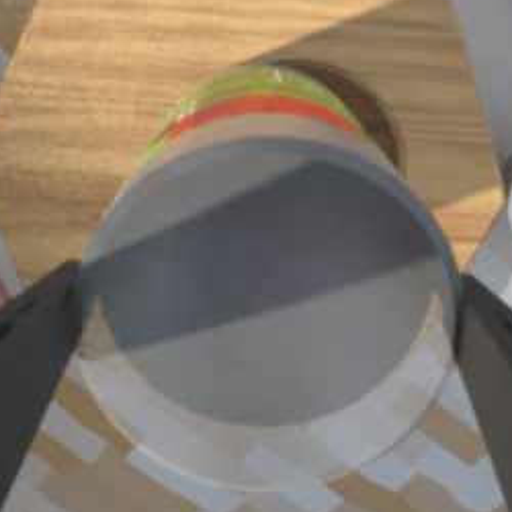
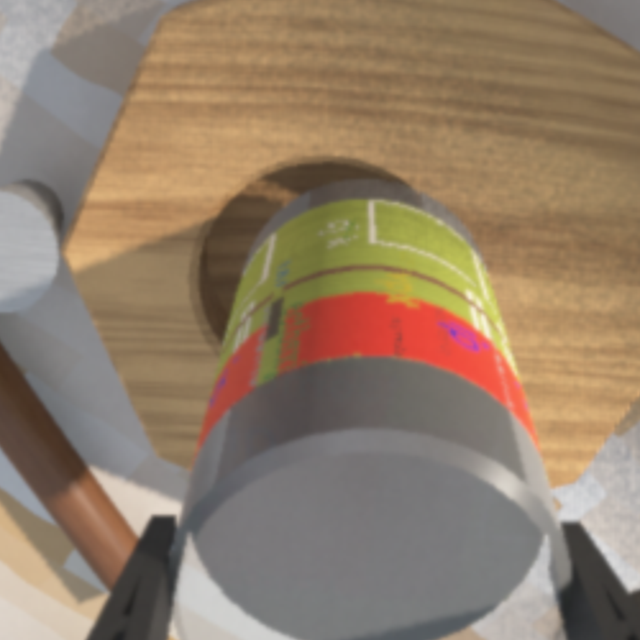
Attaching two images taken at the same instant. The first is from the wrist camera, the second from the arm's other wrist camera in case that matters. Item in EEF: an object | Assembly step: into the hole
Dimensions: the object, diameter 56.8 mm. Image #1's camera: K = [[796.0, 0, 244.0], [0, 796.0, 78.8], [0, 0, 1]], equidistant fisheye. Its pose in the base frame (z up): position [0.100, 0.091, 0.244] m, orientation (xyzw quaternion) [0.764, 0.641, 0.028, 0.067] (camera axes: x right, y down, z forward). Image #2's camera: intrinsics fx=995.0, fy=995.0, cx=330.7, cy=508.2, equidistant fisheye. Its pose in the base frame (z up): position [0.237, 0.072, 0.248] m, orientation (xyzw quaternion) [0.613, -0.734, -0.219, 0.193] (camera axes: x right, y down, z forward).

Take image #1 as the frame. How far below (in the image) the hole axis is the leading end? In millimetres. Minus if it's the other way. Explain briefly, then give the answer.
Leading end at (259, 166), hole at (295, 170)
Gap along the axis ≈ 1.4 mm
Pushed straight in, it lands at (259, 164)
Its miss has a component of 5.7 px toward the top of the picture
Scale that way ≈ 3.51 px/mm
Offset = 5.7 / 3.51 = 1.6 mm
Final answer: -1.6
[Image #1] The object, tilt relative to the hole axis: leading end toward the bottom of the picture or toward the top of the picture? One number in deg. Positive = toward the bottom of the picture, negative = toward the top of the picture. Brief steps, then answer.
Leading end at (259, 166)
50 mm back along its center line: (262, 217)
If it were straight, that would be at (253, 223)
The difference has a component of 6.2 px toward the top of the picture
At about 4.45 px/mm, that's 6.2 / 4.45 = 1.4 mm
Its back end leans asin(1.4 / 50) = 2° that way, so its leading end points toward the bottom of the picture
Final answer: 2
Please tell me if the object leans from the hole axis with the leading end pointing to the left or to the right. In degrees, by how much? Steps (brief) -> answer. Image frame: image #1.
Leading end at (259, 166)
50 mm back along its center line: (262, 217)
If it were straight, that would be at (253, 223)
The difference has a component of 8.7 px to the right
At about 4.7 px/mm, that's 8.7 / 4.7 = 1.9 mm
Its back end leans asin(1.9 / 50) = 2° that way, so its leading end points to the left
Final answer: left, 2°
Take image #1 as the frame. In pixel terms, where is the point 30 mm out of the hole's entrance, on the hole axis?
(297, 202)
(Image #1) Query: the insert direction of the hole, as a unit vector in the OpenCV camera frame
[0.04, -0.14, 0.99]
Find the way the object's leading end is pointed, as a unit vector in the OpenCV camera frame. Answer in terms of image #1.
[0.01, -0.11, 0.99]
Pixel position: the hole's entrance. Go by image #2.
(322, 285)
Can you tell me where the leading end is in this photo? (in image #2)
(364, 293)
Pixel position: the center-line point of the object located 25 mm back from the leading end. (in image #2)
(365, 340)
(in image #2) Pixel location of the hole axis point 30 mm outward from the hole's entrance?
(323, 337)
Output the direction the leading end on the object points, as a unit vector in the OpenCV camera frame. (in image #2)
[0.02, -0.58, 0.81]
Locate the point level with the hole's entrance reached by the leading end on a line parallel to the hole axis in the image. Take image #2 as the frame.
(364, 291)
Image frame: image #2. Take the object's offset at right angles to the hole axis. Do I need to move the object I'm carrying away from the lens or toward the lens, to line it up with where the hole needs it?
I need to move it toward the lens.
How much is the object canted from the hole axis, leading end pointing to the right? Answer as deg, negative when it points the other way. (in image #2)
2
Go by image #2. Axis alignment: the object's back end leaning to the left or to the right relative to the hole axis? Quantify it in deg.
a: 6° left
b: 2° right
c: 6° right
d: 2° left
d
